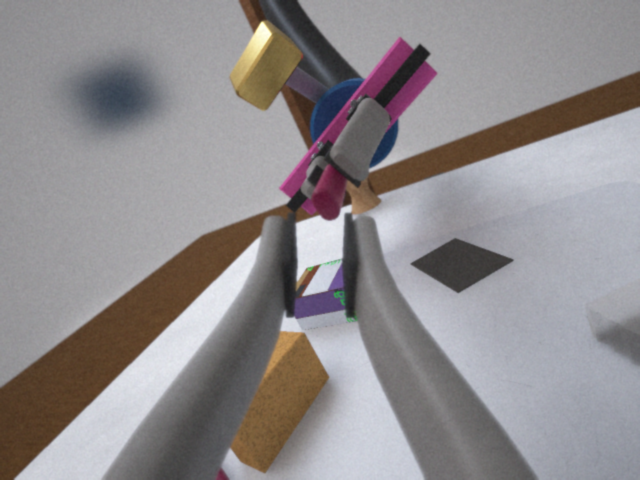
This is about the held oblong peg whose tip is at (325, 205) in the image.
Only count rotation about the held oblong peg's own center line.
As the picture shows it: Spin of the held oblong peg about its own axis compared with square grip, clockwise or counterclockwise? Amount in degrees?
clockwise, 19 degrees

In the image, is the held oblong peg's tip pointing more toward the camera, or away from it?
toward
